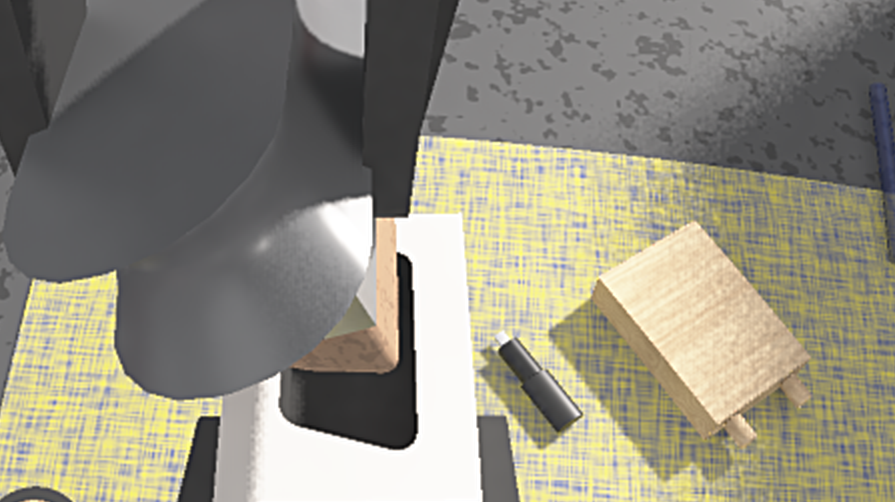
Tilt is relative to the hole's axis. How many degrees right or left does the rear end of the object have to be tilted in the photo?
21° right.
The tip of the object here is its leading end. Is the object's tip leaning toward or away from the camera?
It's leaning toward the camera.
